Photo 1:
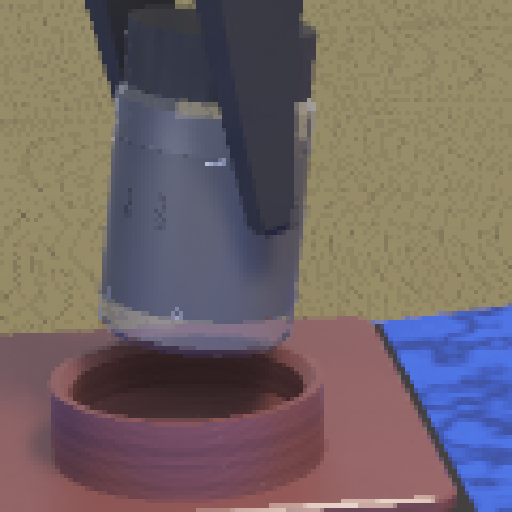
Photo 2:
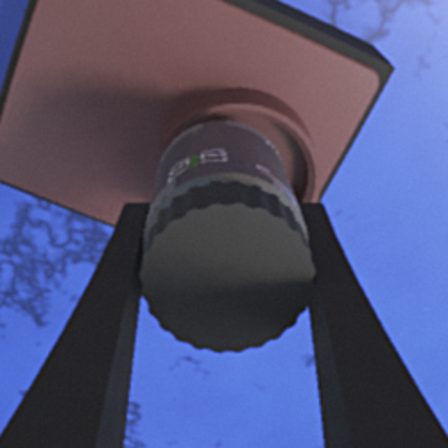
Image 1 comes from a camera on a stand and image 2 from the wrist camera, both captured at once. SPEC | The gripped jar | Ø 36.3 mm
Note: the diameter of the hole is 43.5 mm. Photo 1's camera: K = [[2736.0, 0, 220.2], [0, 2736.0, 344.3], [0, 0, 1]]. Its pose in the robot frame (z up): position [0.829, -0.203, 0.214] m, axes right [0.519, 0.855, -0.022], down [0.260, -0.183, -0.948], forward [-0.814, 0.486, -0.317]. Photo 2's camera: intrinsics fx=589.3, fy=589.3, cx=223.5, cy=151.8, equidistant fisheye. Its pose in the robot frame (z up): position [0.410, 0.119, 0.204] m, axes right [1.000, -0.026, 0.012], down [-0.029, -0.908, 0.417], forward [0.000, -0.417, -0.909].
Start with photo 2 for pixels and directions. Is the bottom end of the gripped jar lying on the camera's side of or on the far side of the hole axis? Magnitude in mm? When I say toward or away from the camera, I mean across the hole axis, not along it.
camera's side, 4.8 mm

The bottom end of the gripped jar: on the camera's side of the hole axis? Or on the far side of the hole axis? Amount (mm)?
camera's side, 4.8 mm

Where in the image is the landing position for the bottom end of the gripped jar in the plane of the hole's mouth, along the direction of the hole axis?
[220, 169]

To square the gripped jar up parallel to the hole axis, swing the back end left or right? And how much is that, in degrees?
left, 1°

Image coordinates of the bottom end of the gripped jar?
[221, 179]

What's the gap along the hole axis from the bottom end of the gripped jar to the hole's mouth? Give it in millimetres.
6.5 mm

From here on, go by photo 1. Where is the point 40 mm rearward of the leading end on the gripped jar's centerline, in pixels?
[213, 122]

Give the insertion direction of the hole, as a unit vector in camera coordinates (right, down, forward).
[0.02, 0.95, 0.32]

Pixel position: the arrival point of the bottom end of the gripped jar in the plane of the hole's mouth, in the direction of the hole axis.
[195, 365]

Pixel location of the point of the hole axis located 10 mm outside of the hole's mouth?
[185, 325]

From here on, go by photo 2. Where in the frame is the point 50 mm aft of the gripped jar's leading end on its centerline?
[226, 263]

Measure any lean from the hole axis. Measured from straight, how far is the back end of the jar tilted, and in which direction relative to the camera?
7°, toward the camera

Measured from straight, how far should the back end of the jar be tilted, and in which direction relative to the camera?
7°, away from the camera

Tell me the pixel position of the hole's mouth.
[237, 183]

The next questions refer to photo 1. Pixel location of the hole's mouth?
[187, 376]

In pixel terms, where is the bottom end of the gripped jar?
[194, 332]

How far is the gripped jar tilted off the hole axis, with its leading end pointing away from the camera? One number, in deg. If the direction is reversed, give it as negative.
-3

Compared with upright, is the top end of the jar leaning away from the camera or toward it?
away
